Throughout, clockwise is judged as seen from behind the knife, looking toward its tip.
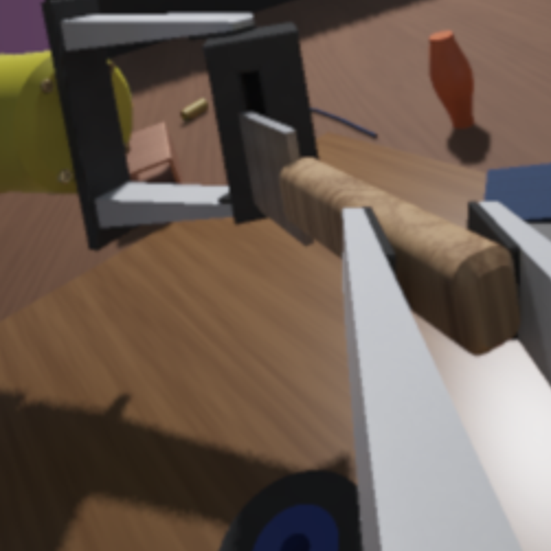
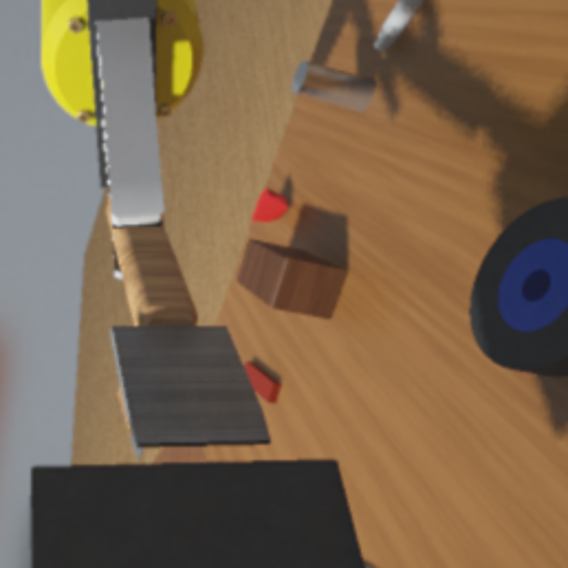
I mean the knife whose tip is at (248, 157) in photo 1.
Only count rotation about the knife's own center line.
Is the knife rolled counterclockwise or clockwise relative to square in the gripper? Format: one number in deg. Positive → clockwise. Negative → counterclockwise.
-10.1
